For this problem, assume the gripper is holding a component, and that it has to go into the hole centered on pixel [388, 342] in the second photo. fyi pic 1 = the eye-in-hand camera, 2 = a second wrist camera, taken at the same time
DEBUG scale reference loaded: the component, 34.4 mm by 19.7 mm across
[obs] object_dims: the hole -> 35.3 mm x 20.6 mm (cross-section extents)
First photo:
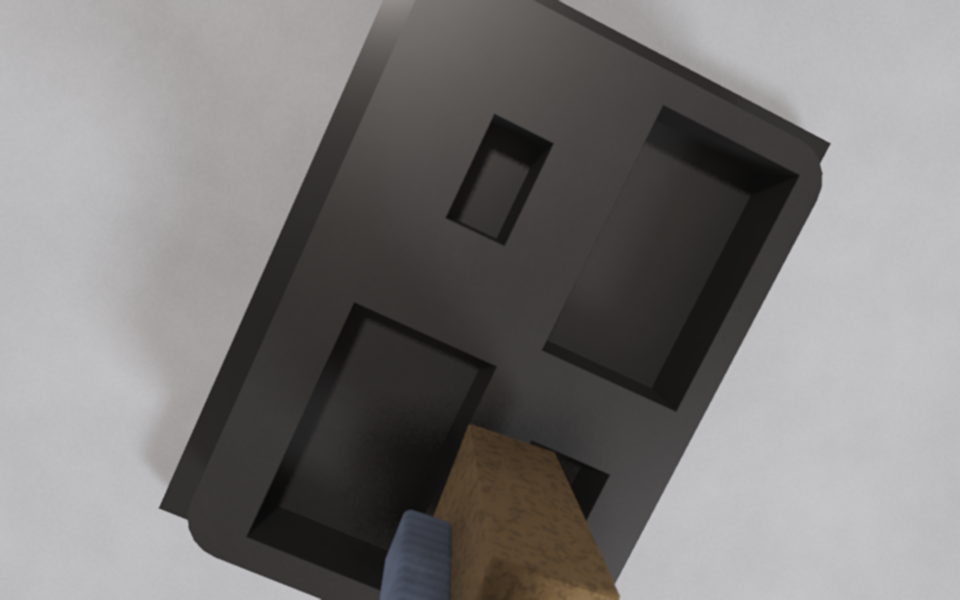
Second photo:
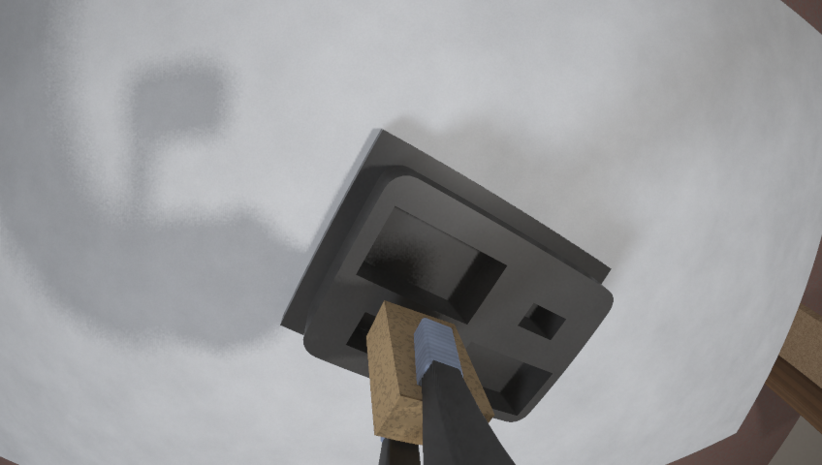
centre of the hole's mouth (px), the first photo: (537, 523)
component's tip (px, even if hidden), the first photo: (483, 508)
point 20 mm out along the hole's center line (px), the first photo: (551, 565)
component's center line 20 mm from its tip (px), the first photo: (491, 552)
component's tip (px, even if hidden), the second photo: (410, 330)
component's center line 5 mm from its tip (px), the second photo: (412, 336)
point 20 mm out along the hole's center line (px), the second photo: (392, 367)
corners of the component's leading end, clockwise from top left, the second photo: (384, 301), (453, 324), (434, 356), (367, 335)
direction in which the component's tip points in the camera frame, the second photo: [-0.14, -0.32, 0.94]
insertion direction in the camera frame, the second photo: [-0.14, -0.32, 0.94]
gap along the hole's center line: 10.0 mm
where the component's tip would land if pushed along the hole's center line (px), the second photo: (407, 318)
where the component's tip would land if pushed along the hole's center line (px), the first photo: (480, 490)
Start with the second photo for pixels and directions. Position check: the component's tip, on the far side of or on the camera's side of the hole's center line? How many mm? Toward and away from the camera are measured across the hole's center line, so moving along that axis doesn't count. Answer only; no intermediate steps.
11.1 mm to the camera's side
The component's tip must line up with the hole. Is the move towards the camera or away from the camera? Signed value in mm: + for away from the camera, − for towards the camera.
+11.1
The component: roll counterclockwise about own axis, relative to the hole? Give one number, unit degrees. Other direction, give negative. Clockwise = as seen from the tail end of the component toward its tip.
+4.9
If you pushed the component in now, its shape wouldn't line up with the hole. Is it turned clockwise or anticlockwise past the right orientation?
It's turned anticlockwise past it.
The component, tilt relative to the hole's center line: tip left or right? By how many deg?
0.0°
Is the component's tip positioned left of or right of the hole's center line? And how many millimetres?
11.3 mm right
